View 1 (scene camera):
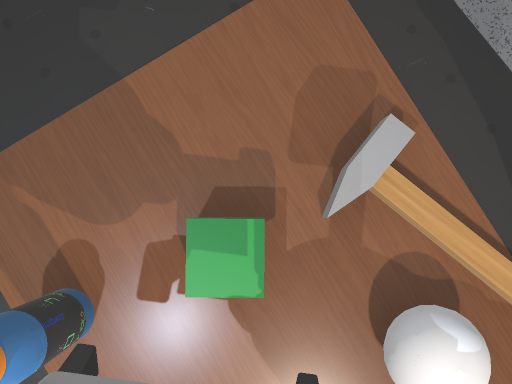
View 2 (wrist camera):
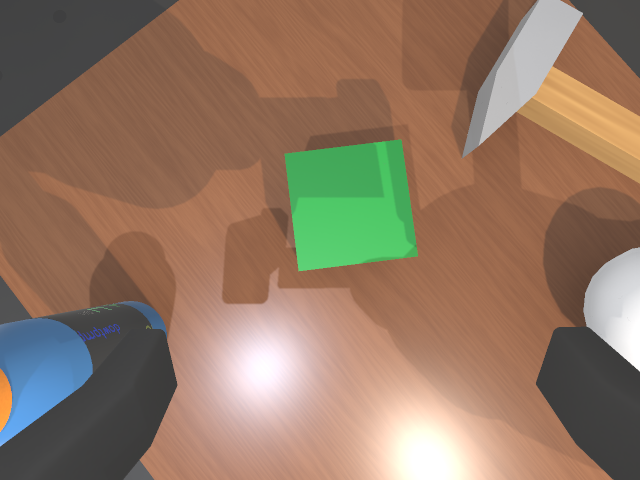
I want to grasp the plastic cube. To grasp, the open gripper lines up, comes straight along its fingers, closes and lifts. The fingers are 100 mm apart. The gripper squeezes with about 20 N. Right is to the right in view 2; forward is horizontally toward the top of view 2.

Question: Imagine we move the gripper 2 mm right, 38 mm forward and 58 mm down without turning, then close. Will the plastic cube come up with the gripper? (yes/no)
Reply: yes
